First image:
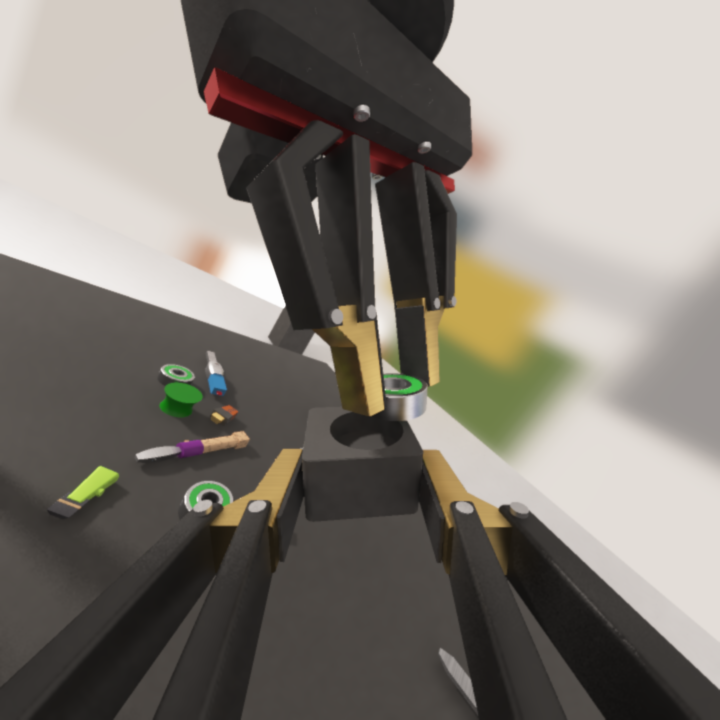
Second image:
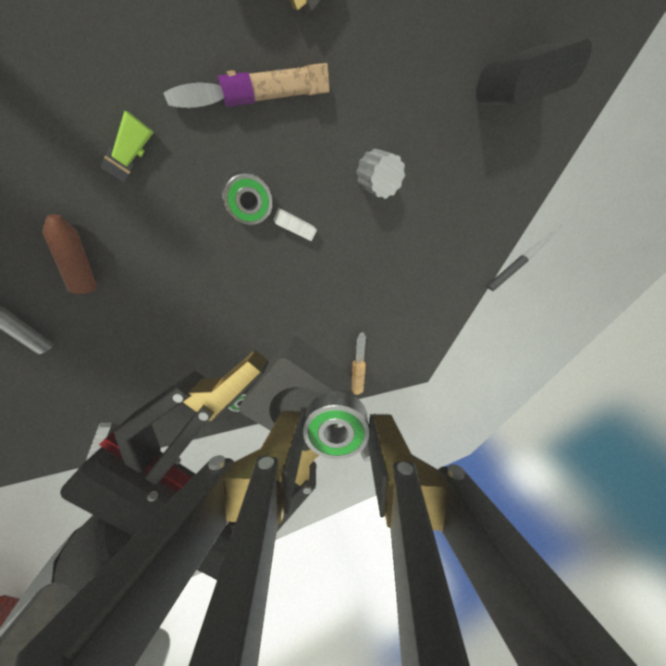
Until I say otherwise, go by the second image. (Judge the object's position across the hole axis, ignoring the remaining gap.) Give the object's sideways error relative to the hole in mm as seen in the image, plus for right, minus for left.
+17.6 mm
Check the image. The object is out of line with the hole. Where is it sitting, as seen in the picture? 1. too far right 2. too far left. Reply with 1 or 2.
1
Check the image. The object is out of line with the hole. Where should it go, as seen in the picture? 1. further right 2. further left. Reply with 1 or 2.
2
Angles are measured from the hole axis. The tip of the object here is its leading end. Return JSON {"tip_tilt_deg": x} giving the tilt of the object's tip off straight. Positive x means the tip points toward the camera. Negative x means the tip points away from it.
{"tip_tilt_deg": -2.0}
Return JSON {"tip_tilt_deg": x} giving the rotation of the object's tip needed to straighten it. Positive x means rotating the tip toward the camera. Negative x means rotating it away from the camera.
{"tip_tilt_deg": 2.0}
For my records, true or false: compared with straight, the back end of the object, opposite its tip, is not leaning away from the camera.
True
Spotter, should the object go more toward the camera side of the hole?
No
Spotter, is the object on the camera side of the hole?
Yes
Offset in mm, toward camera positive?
2.5 mm
